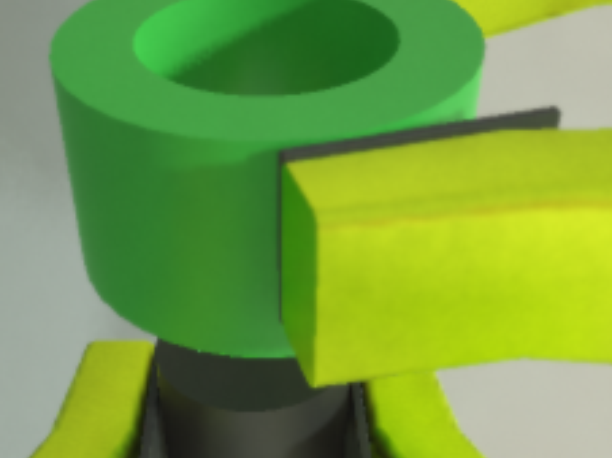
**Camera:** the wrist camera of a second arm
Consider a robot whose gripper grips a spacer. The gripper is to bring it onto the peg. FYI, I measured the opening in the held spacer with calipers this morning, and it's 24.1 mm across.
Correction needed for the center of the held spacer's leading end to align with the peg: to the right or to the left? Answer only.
Left

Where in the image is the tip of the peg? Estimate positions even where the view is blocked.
(252, 344)

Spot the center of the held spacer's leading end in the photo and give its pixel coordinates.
(269, 240)

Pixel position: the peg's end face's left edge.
(155, 346)

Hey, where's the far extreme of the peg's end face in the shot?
(252, 286)

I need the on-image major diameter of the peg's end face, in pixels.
195 px

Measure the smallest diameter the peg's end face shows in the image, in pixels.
125 px

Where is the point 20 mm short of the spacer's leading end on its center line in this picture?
(266, 56)

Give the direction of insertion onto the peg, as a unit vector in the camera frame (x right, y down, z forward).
[0.02, 0.73, 0.69]

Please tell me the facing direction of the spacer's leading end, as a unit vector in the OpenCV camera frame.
[0.02, 0.73, 0.68]

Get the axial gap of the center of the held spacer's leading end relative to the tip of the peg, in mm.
14 mm

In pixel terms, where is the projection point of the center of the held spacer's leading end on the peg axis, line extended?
(249, 240)

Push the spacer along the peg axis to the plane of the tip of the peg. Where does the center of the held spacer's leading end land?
(270, 343)
